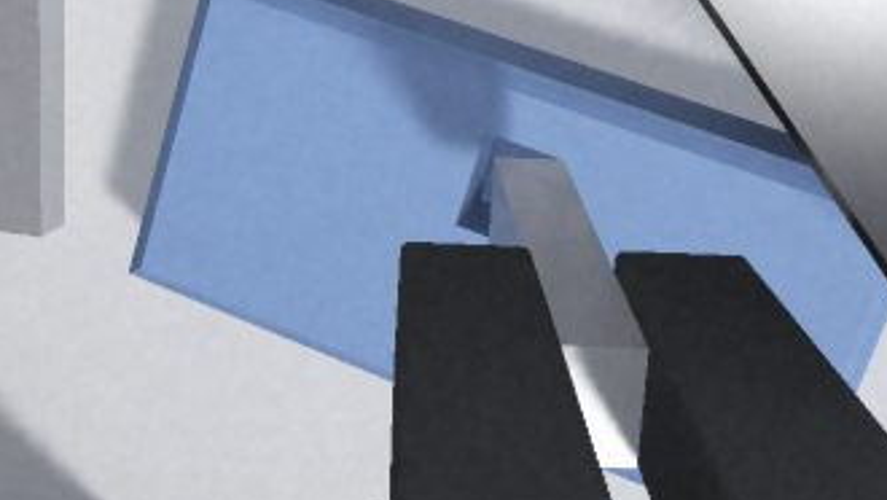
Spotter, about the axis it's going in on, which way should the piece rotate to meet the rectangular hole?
Clockwise
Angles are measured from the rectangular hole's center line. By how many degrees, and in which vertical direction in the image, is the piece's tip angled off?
4° up
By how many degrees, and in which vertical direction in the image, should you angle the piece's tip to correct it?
4° down
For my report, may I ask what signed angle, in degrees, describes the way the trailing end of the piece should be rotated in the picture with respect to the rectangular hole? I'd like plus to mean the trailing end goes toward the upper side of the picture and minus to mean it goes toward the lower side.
+4°
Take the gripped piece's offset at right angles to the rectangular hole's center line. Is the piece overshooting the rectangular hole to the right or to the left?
right
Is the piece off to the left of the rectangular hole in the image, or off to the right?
It's off to the right.
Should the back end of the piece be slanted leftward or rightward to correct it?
It should be slanted leftward.
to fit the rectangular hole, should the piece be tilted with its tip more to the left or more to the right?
right
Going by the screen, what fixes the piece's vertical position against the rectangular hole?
Bring it lower
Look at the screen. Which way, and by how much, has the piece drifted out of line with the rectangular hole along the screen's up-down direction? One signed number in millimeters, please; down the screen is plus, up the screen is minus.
-2 mm
